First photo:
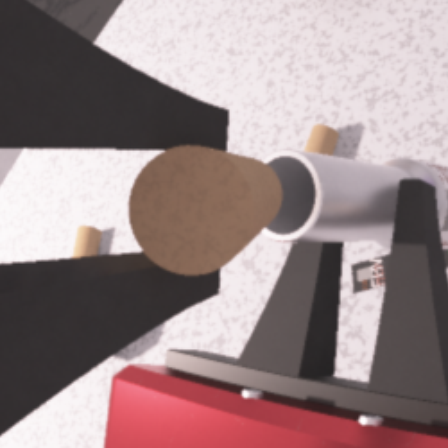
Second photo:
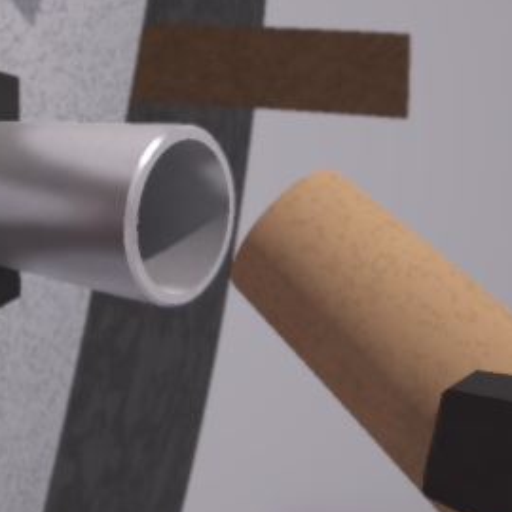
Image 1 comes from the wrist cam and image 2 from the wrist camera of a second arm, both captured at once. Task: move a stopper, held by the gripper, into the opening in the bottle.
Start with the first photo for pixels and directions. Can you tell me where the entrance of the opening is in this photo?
[283, 195]

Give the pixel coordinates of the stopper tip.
[244, 194]

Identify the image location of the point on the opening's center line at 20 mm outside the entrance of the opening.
[220, 190]

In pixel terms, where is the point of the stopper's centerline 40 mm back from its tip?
[199, 207]

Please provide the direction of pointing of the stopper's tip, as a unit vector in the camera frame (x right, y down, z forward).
[0.18, 0.00, 0.98]

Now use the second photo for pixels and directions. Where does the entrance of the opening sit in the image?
[187, 216]

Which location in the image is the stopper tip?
[288, 232]

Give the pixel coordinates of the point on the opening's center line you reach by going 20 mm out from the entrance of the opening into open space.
[354, 236]

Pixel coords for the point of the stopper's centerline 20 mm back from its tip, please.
[434, 369]

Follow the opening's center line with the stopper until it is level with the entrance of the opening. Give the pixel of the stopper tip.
[184, 219]

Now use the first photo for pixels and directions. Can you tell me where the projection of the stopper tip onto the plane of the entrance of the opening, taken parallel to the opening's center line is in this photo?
[283, 197]

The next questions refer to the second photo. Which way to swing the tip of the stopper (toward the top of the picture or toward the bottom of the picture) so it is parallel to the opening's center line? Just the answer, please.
Down

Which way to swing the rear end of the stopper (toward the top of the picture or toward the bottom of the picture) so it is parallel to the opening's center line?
Up

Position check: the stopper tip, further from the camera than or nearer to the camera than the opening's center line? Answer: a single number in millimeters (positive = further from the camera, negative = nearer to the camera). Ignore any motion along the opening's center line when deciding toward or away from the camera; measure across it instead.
0
